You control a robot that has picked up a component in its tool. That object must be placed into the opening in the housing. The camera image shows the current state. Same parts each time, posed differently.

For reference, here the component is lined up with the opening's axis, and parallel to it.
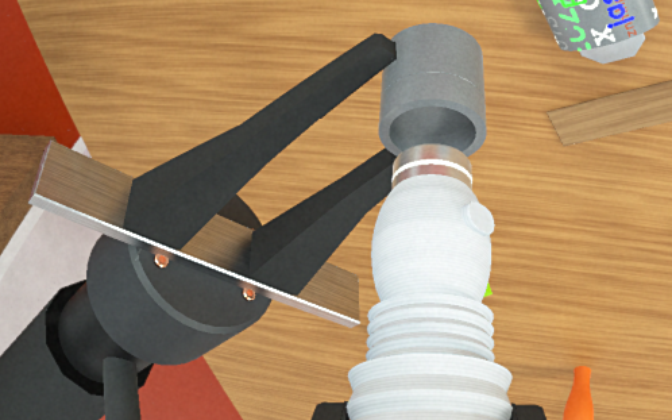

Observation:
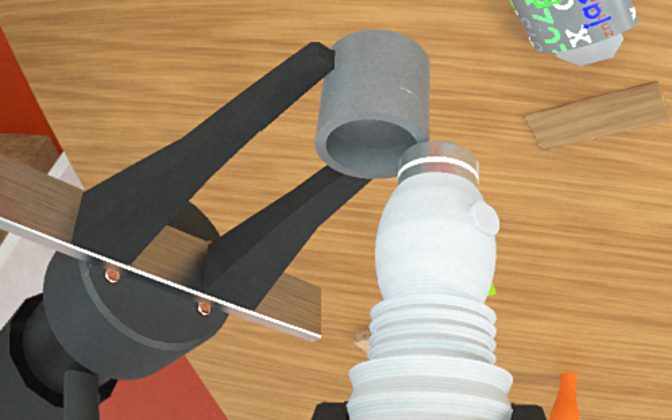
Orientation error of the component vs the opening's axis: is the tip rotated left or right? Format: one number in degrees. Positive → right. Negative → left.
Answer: 1
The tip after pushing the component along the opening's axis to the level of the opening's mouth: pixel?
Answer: (438,160)
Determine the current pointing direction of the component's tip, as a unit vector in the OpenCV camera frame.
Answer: [0.04, -0.91, 0.42]

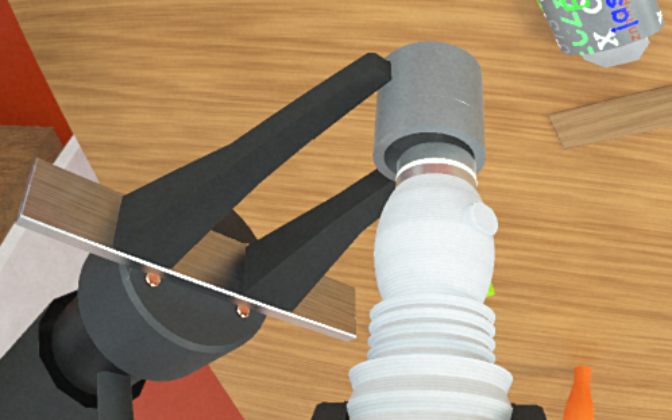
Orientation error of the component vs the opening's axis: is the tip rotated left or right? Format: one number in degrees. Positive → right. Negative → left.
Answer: 1
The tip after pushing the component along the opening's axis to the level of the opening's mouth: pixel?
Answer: (436,162)
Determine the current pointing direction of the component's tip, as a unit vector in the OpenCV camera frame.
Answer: [0.03, -0.90, 0.44]

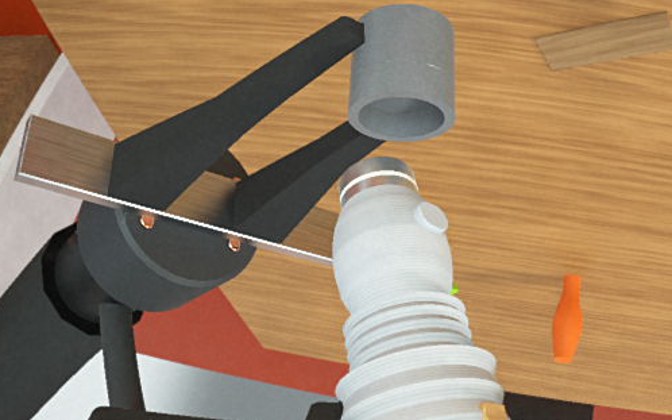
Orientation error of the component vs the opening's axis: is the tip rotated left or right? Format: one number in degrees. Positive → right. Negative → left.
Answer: -11
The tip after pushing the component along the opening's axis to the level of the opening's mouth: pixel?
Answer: (378,125)
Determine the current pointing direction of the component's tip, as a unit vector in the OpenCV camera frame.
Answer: [-0.19, -0.84, 0.51]

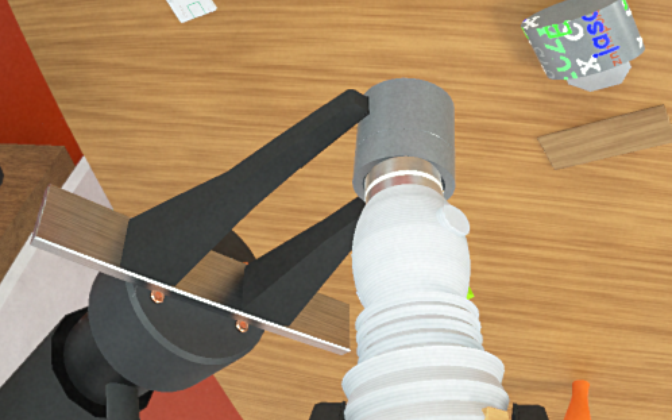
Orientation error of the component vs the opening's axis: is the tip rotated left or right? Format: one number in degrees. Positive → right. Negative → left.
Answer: -6
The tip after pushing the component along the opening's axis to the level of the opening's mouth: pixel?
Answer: (403,167)
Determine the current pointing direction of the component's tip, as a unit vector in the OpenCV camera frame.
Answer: [-0.10, -0.84, 0.53]

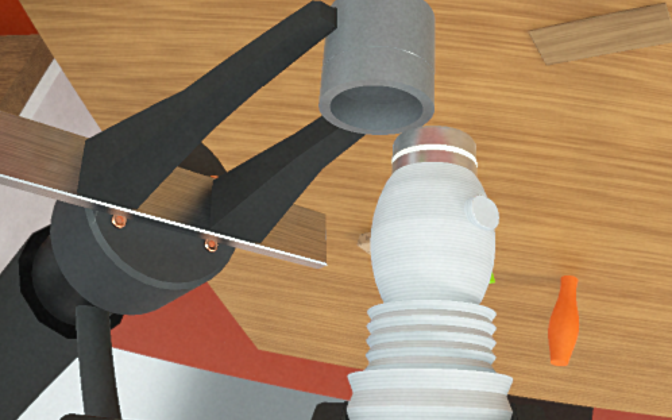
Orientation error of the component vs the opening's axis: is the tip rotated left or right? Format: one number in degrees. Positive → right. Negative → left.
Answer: 0
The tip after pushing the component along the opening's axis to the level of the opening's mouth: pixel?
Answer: (434,111)
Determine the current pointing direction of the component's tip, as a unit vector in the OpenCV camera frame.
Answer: [0.02, -0.96, 0.29]

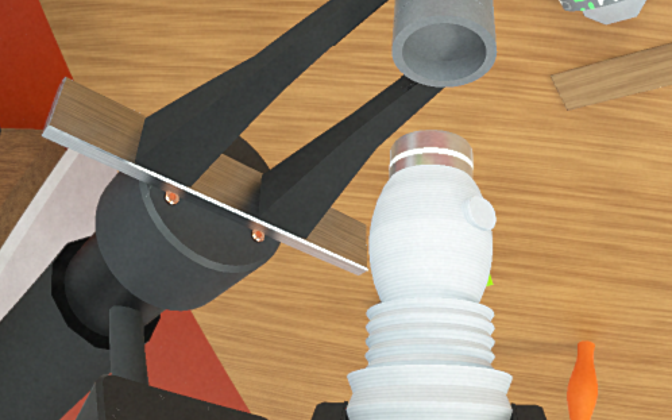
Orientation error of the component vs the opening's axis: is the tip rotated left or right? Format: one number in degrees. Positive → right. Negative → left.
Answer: 0
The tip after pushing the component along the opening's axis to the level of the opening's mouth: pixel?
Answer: (432,55)
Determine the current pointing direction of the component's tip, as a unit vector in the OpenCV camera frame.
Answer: [0.01, -0.94, 0.33]

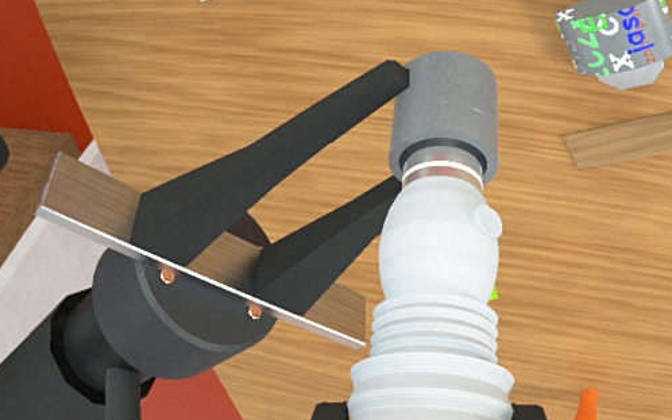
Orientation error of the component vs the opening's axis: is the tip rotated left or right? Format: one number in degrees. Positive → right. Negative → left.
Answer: 0
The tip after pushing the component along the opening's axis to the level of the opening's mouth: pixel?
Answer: (443,162)
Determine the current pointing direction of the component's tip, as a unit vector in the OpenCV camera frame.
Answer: [0.06, -0.89, 0.46]
